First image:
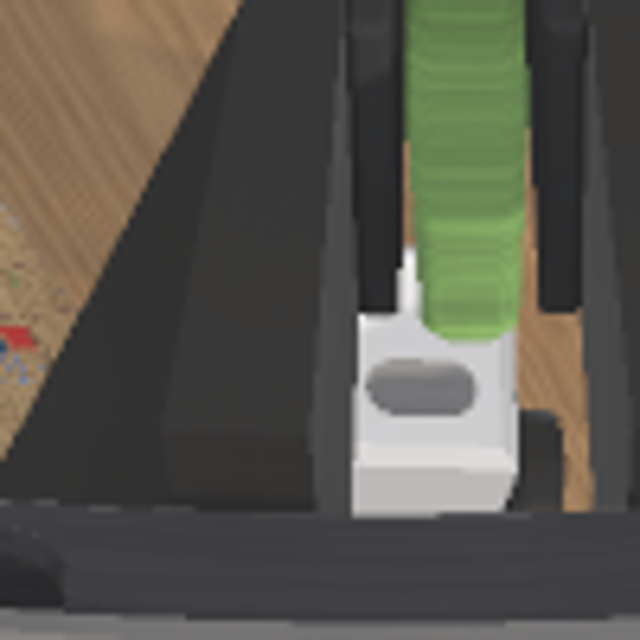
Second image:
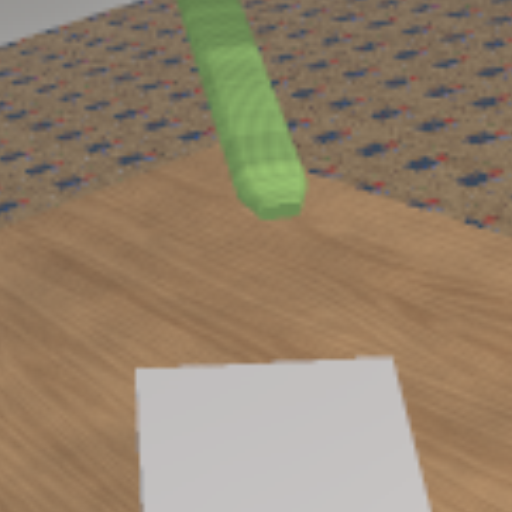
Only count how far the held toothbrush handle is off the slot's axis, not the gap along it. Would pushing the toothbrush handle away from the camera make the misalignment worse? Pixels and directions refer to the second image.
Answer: No
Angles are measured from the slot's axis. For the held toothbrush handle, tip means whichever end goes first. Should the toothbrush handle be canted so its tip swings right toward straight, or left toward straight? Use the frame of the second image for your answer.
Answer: Left
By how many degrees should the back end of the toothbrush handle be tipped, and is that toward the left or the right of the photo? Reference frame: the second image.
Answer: 5.9°, toward the right.
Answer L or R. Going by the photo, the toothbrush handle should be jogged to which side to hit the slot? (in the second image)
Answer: L
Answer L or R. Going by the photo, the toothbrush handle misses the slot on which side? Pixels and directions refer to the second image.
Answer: R
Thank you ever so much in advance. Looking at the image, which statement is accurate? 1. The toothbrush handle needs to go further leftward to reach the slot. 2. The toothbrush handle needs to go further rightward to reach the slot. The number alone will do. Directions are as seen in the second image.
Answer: 1
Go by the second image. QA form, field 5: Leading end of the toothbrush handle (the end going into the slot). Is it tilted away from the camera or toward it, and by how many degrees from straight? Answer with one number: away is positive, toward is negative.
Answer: 5.6°
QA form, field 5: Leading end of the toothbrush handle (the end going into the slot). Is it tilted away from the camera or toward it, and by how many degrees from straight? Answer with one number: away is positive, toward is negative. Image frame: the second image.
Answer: 5.6°
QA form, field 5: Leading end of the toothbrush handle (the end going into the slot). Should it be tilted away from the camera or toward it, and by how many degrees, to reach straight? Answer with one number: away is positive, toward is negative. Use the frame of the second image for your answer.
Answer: -5.6°
